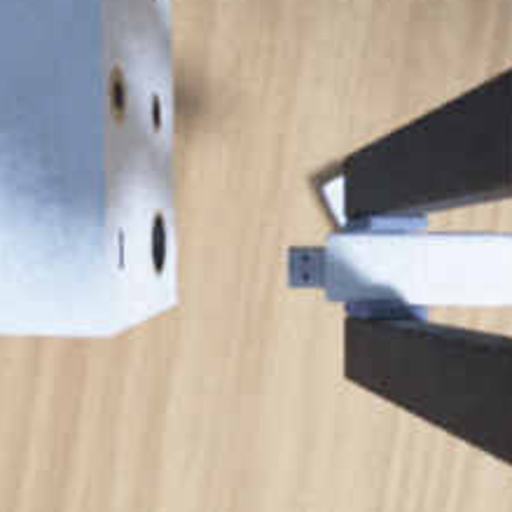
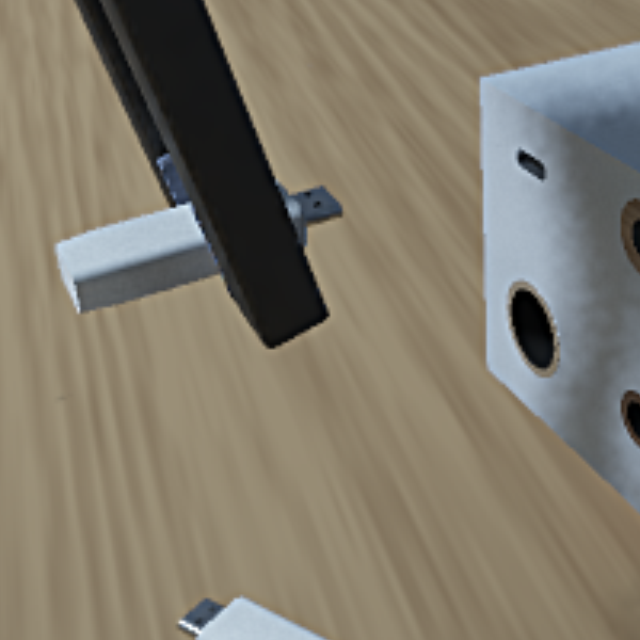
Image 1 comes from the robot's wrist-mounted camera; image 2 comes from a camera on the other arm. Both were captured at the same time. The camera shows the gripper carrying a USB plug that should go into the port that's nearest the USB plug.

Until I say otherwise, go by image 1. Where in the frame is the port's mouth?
(121, 249)
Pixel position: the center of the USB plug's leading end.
(288, 267)
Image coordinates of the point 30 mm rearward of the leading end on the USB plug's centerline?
(454, 268)
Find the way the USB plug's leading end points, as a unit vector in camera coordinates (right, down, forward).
[-0.97, 0.00, 0.24]
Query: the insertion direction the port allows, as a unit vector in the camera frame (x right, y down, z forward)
[-0.96, 0.00, 0.28]
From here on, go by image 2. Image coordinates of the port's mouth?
(530, 164)
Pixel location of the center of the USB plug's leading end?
(333, 200)
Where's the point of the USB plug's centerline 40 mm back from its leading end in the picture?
(82, 274)
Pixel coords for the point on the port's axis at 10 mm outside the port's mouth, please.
(477, 178)
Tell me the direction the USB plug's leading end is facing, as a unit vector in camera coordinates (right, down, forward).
[0.90, -0.26, 0.34]
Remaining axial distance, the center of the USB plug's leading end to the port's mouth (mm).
33.6 mm
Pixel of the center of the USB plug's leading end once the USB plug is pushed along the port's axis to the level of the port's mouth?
(519, 154)
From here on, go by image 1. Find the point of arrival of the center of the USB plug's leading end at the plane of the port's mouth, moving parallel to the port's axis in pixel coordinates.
(121, 267)
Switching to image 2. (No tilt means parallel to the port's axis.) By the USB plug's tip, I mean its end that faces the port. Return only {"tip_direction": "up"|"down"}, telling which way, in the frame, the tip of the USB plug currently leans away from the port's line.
{"tip_direction": "up"}
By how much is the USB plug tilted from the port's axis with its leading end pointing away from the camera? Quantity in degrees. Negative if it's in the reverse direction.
-2
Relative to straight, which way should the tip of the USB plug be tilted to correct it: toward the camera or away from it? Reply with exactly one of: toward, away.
away
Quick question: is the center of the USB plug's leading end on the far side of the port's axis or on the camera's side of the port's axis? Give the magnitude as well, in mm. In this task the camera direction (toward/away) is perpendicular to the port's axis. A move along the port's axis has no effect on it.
Far side, 3.1 mm
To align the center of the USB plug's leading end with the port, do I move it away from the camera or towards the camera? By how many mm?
Towards, 3.1 mm
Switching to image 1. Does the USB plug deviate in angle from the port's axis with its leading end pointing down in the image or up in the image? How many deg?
0°
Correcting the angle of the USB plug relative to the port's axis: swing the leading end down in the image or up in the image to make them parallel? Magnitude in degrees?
0°
